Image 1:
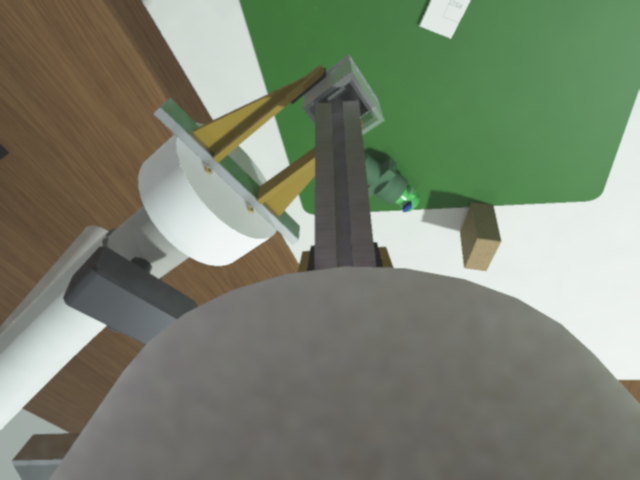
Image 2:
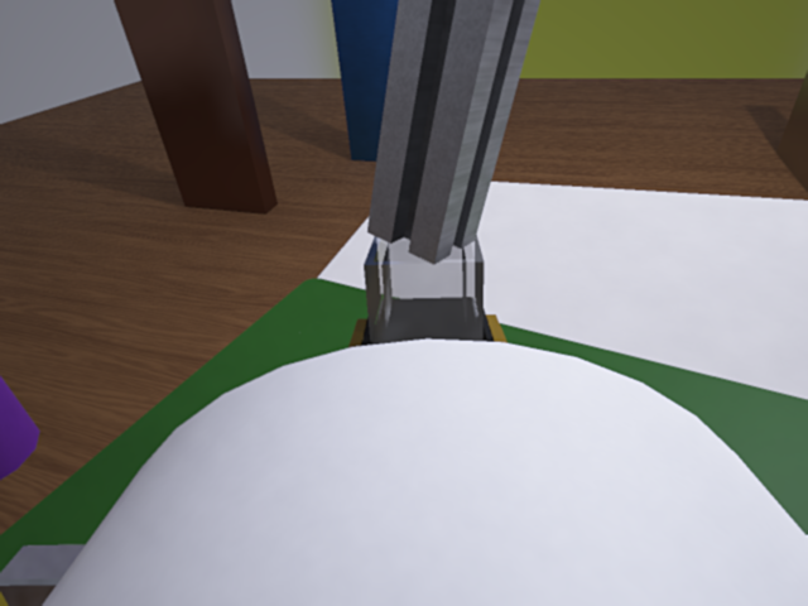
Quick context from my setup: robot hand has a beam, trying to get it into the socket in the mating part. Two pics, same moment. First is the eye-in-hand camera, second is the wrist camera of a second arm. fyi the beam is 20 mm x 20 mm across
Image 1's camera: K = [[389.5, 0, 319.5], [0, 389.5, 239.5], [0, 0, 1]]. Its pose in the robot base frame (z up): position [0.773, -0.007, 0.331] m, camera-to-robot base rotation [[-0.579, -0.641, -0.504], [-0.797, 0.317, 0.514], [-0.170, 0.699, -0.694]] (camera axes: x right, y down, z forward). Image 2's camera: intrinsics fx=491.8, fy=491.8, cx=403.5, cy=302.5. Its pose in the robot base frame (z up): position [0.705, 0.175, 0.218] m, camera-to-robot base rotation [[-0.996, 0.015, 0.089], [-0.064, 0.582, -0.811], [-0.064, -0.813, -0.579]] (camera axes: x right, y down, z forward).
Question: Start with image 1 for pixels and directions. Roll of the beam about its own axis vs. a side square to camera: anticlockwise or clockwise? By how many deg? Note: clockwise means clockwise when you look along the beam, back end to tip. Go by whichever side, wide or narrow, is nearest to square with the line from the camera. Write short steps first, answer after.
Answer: Across its tip, its midline runs from (317, 121) to (358, 118)
Square to the camera, that would run from (317, 121) to (358, 118)
So it's rolled about 0°
Answer: 0°
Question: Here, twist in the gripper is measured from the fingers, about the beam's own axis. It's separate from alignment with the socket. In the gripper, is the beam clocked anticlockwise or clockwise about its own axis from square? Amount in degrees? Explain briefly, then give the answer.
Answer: Across its tip, its midline runs from (317, 121) to (358, 118)
Square in the fingers, that would run from (317, 121) to (358, 118)
So it's rolled about 0°
Answer: 0°
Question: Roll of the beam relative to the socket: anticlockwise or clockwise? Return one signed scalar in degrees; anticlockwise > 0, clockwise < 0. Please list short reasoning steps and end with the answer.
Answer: Across its tip, its midline runs from (317, 121) to (358, 118)
Matched to the socket, that would run from (321, 130) to (355, 109)
So it's rolled about 32° clockwise
Answer: -32
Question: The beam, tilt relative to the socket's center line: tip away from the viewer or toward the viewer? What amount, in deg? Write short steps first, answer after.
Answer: If it were straight, the beam would be seen about 22° from end-on
It's seen about 37° from end-on
Its back end leans 37 - 22 = 15° away from the viewer, so its tip points toward the viewer
Answer: 15° toward
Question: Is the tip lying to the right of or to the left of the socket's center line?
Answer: Left
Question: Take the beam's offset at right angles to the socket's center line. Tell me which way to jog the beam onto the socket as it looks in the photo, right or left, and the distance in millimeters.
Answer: Right, 3.0 millimeters
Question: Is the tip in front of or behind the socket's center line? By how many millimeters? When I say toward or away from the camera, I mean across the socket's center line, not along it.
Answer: 1.3 mm behind
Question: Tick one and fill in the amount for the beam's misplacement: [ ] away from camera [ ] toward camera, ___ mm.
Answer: Away from camera, 1.3 mm
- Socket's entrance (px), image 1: (343, 114)
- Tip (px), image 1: (337, 120)
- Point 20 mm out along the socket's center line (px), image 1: (345, 131)
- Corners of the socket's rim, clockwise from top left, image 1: (313, 109), (349, 83), (373, 118), (338, 142)
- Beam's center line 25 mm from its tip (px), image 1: (339, 155)
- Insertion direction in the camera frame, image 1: [0.01, -0.62, 0.78]
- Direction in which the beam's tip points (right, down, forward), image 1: [0.00, -0.81, 0.59]
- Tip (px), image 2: (422, 236)
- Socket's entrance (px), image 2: (424, 244)
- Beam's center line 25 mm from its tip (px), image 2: (442, 137)
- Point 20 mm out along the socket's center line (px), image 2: (421, 166)
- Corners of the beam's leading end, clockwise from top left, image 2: (366, 232), (412, 213), (474, 240), (434, 264)
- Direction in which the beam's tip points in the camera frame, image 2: [-0.16, 0.82, 0.54]
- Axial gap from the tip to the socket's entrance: 3.2 mm
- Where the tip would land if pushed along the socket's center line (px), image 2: (422, 248)
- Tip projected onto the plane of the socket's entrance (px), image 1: (337, 117)
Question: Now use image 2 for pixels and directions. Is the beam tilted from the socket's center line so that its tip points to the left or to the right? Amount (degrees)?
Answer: 13° left
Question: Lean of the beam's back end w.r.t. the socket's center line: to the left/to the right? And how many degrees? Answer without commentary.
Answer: 13° right
